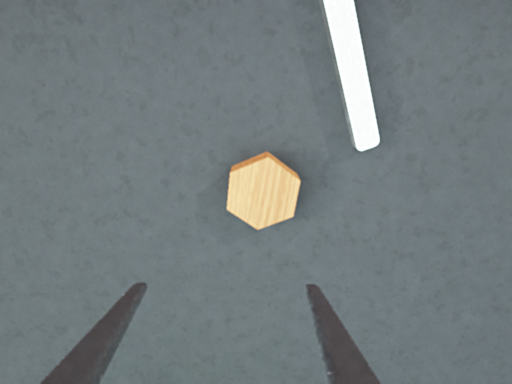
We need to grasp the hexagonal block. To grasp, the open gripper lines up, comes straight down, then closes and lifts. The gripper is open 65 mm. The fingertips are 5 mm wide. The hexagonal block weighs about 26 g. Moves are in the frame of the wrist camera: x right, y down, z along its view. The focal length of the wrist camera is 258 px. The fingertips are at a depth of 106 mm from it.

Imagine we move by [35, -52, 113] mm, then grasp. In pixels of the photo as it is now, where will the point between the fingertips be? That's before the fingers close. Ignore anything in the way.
[283, 176]

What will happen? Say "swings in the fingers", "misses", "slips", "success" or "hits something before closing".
hits something before closing

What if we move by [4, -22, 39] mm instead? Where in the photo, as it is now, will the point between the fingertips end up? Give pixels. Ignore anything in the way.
[242, 222]

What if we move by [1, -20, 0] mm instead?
[228, 238]

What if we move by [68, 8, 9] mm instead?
[381, 297]

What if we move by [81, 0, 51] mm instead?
[368, 255]
